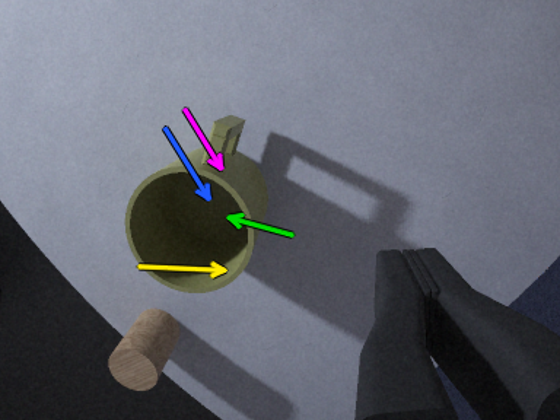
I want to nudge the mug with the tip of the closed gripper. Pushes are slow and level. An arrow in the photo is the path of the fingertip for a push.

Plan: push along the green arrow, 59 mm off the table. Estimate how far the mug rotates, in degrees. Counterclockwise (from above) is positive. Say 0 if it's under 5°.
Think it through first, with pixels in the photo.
The push goes from (292, 234) to (229, 217).
In the photo, it goes mostly left.
The center of mass is at (208, 202). Projected to the push's height, it's at (202, 209).
The push's line passes through the center of mass.
Pushing left, through the center of mass, slides it with almost no turn.
Answer: 0
